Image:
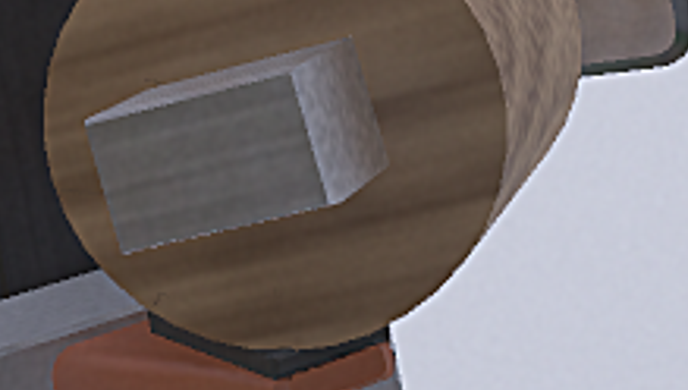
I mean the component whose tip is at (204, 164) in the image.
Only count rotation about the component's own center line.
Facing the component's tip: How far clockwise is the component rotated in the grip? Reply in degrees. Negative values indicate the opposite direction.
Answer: -6
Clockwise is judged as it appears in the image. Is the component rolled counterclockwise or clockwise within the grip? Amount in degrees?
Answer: Counterclockwise, 6°
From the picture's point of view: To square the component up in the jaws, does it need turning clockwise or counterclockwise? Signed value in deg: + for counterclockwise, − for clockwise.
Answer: -6
